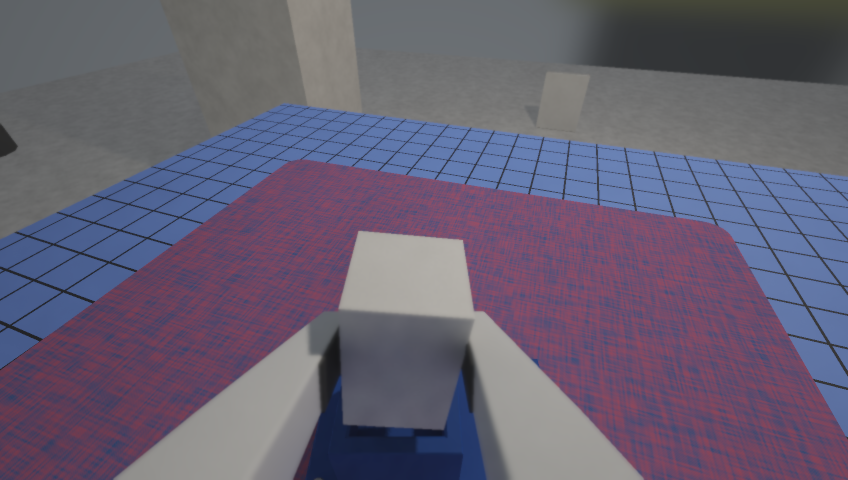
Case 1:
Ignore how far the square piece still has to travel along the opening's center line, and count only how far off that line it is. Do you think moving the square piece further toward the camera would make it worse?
Yes
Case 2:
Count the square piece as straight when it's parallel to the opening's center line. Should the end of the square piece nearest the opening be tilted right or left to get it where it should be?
right
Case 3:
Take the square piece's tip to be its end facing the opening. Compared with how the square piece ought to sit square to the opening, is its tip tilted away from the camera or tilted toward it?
Toward it
